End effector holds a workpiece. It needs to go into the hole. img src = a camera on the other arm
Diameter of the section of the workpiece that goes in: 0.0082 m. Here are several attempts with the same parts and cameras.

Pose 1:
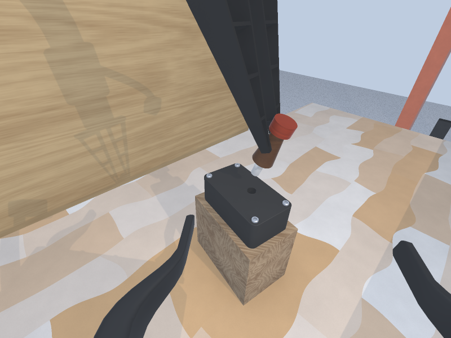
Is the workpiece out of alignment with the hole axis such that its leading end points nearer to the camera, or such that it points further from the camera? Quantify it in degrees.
9° further
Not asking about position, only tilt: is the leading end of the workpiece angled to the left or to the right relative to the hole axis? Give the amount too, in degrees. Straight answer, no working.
18° left
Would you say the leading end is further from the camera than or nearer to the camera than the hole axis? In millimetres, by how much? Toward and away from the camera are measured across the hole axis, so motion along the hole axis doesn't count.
5.9 mm further
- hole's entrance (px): (251, 190)
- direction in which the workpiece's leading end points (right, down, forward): [-0.30, 0.67, 0.68]
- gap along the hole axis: 17.0 mm

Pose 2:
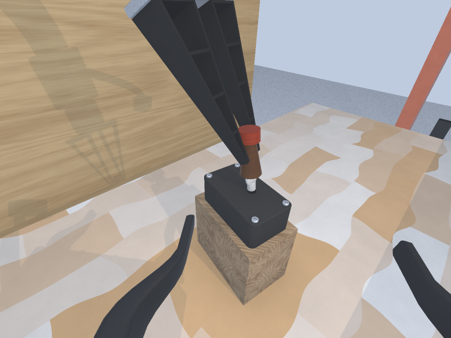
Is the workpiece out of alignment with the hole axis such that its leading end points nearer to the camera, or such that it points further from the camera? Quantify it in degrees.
2° nearer
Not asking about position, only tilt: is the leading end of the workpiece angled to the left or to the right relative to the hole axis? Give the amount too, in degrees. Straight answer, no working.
7° right
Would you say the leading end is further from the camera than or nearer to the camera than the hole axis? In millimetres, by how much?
0.1 mm further
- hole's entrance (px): (251, 190)
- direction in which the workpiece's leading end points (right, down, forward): [0.09, 0.86, 0.51]
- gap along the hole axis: 2.1 mm

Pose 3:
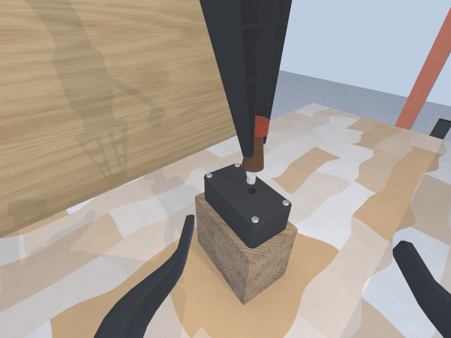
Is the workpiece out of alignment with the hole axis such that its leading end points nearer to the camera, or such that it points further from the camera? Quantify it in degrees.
0°
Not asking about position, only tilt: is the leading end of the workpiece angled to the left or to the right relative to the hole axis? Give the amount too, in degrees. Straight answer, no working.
0°
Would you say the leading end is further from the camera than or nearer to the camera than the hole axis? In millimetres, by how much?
0.8 mm nearer
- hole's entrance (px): (251, 190)
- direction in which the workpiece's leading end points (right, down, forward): [-0.03, 0.83, 0.56]
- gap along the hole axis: 11.1 mm

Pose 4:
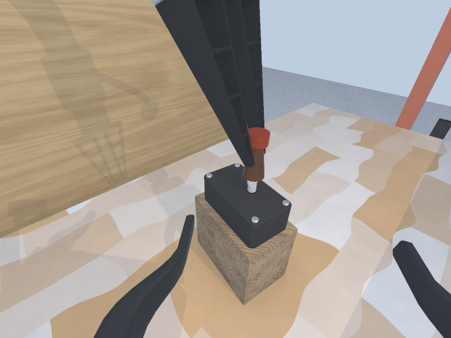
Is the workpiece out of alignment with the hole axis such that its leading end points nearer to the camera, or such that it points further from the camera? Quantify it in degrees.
0°
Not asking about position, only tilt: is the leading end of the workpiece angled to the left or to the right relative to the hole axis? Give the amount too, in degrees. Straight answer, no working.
0°
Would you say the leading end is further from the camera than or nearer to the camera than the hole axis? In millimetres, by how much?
0.0 mm
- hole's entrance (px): (251, 190)
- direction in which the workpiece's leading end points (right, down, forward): [-0.03, 0.83, 0.56]
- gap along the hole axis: 0.6 mm

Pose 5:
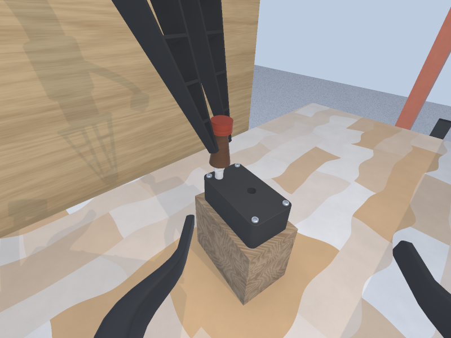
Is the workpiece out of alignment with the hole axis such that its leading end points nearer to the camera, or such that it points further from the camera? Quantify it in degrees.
2° further
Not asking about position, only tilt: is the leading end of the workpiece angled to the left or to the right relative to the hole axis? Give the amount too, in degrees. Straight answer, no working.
2° left
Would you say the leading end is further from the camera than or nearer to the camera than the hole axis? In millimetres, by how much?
10.2 mm further
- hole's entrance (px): (251, 190)
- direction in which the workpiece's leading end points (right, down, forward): [-0.06, 0.81, 0.59]
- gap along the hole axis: 6.2 mm

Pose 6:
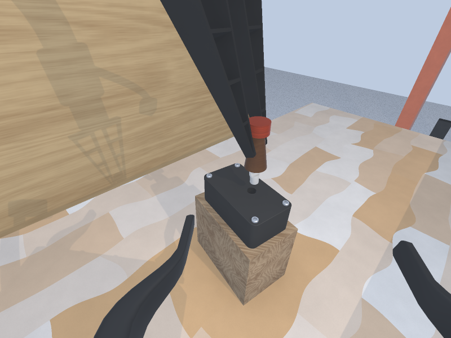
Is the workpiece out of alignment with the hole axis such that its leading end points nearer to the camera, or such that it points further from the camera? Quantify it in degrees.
1° further
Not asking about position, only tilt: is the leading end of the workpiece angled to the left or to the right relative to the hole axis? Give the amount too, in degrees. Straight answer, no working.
2° right
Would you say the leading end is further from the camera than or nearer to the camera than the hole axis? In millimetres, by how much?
0.3 mm nearer
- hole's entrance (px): (251, 190)
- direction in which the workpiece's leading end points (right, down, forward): [0.01, 0.82, 0.57]
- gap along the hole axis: 11.1 mm

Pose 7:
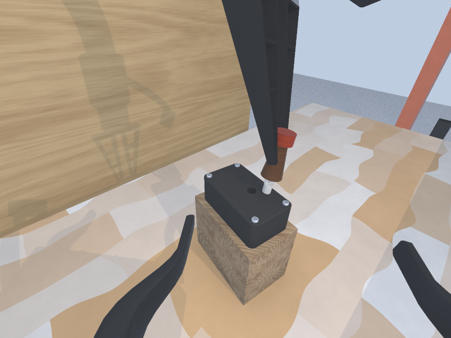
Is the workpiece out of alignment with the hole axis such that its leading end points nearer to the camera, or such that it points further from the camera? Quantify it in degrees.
7° nearer
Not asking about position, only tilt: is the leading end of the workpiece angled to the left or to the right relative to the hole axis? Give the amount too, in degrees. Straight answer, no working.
7° left
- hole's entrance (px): (251, 190)
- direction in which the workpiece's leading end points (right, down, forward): [-0.18, 0.86, 0.47]
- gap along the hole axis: 1.3 mm

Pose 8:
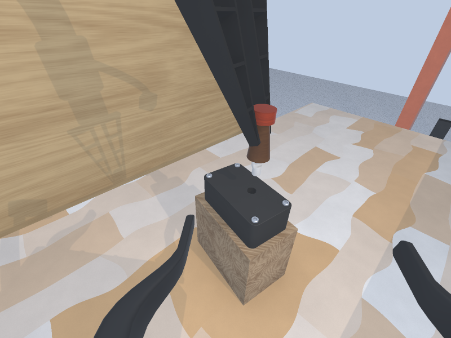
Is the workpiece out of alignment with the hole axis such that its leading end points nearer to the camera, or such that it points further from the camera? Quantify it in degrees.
0°
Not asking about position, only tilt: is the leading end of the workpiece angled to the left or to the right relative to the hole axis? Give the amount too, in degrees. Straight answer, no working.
0°
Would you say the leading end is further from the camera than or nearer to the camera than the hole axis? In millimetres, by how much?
1.7 mm nearer
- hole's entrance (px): (251, 190)
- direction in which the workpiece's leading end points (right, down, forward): [-0.03, 0.83, 0.56]
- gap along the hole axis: 21.7 mm
